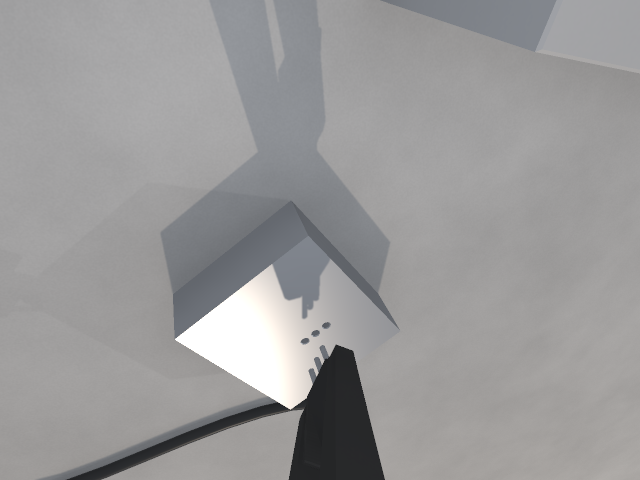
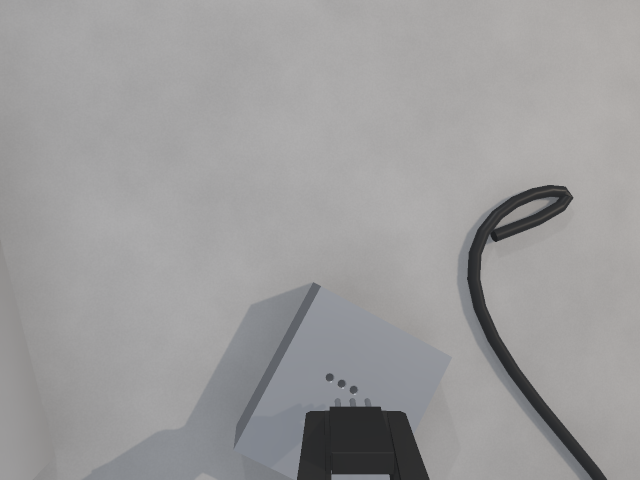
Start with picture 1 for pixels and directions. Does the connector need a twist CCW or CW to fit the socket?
It needs a 29° twist CW.

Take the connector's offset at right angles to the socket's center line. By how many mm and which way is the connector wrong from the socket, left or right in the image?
2.9 mm left

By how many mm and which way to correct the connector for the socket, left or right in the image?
2.9 mm right

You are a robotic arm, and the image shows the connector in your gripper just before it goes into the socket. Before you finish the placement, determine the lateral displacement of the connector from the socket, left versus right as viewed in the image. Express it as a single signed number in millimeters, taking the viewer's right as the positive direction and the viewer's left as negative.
-2.9 mm

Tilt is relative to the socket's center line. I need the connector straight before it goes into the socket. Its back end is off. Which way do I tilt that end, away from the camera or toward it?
Away from the camera.

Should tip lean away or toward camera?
toward

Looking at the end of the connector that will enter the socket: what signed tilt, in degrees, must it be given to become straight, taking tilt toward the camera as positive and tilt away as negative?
10°
